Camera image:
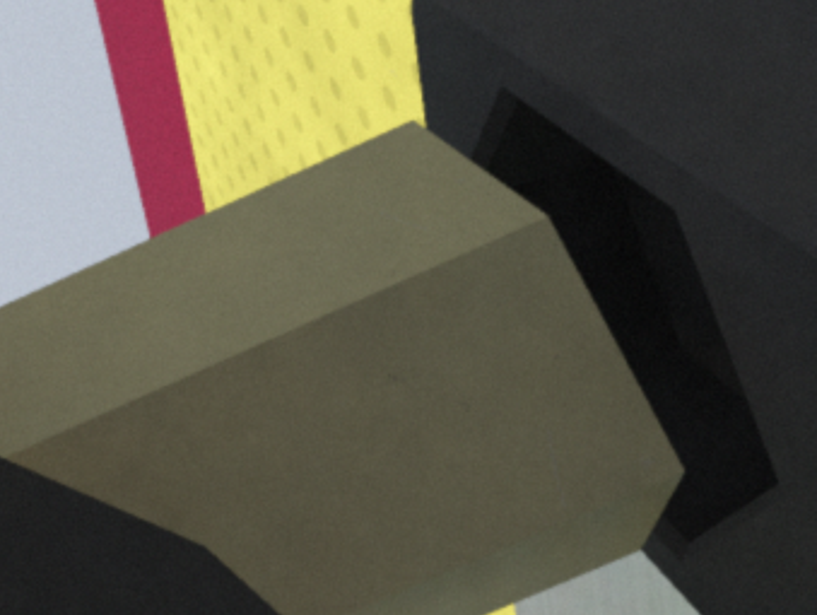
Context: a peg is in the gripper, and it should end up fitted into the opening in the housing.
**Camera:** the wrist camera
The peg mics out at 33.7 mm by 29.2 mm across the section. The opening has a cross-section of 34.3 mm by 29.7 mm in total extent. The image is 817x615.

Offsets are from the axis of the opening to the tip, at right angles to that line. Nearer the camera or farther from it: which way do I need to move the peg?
Farther from it.

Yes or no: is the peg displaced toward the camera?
Yes

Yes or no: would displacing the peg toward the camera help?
No

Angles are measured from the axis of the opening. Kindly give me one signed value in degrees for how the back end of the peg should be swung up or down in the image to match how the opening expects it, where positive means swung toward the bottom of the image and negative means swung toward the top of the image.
-5°

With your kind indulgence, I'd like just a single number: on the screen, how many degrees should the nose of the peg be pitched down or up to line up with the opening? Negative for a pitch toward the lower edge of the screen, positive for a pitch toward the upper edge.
-5°

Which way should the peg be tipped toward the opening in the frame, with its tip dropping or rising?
dropping

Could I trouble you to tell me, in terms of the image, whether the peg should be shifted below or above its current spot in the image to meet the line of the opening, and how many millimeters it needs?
Below, 1.0 mm

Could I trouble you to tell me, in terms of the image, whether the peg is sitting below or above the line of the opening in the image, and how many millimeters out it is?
Above, 1.0 mm

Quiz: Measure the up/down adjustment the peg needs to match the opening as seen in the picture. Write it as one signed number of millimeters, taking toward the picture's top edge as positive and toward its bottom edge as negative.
-1.0 mm

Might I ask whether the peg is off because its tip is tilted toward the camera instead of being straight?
Yes
